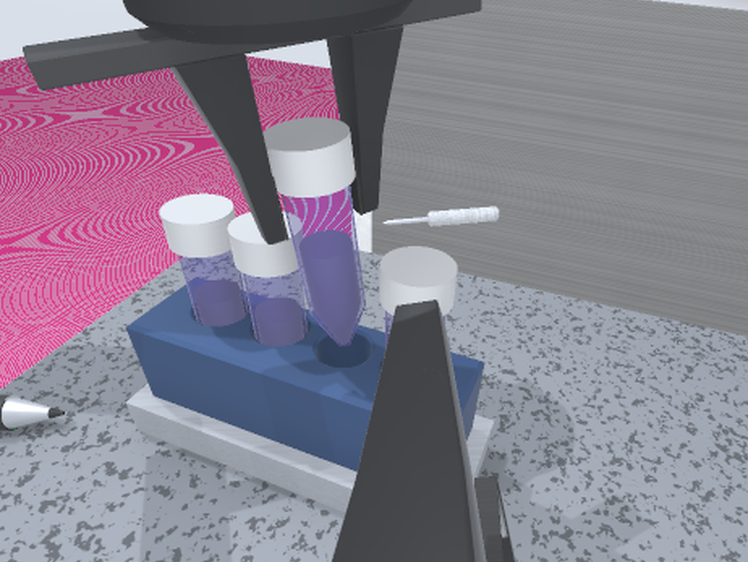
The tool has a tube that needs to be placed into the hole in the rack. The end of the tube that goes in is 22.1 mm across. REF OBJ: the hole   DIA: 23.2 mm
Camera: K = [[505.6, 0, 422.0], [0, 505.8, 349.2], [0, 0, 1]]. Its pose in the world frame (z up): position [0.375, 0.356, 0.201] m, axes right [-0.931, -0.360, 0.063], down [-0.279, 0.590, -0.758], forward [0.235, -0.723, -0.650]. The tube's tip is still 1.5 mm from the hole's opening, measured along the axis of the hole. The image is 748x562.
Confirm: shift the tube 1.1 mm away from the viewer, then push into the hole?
No. That move goes the wrong way. Tilt the tube's top 6 degrees to the right and 3 degrees away from the viewer, pivoting on its tip. Shift the tube 1.1 mm toward the viewer. Then push it straight in.
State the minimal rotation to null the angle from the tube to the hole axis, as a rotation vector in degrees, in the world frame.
[5, -4, 0]
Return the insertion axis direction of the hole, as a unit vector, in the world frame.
[0.00, 0.00, -1.00]
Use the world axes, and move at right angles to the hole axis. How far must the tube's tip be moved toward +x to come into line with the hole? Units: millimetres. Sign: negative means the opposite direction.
-0.4
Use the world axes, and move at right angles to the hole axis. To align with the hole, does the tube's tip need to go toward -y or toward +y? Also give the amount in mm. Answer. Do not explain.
+y, 1.1 mm
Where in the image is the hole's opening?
(344, 346)
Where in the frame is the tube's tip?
(344, 342)
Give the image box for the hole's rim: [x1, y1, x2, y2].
[316, 329, 372, 365]
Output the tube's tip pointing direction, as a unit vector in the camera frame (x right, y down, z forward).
[0.03, 0.72, 0.69]
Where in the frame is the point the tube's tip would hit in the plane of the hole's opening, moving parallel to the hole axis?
(344, 345)
